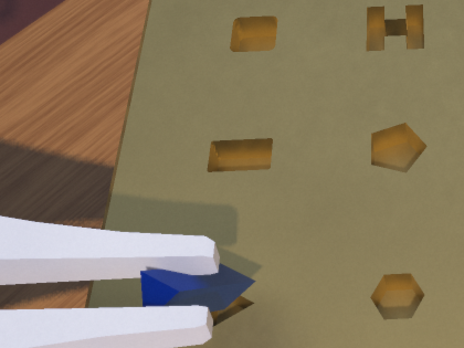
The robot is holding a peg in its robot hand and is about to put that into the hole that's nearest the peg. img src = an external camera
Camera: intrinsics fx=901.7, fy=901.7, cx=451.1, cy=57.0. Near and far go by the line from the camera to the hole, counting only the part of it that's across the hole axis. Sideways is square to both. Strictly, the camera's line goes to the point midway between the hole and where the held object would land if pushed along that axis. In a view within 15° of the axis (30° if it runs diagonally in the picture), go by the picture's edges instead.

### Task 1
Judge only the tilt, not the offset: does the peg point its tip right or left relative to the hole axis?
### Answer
right
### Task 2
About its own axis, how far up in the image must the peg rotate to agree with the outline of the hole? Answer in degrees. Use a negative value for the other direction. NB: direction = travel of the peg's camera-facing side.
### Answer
-1
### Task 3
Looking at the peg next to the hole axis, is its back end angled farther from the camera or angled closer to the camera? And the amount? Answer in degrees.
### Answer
12 degrees closer
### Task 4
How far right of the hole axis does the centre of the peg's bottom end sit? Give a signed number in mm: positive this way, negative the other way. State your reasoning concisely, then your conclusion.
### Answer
Tip at [233, 284], hole at [223, 304]
Gap along the axis ≈ 10.7 mm
Pushed straight in, it lands at [243, 303]
Its miss has a component of 18.0 px right
Scale that way ≈ 4.53 px/mm
Offset = 18.0 / 4.53 = 4.0 mm
Answer: 4.0
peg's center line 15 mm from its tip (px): [192, 290]
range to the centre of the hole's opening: 22.5 cm
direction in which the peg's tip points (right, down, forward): [0.35, 0.15, 0.92]
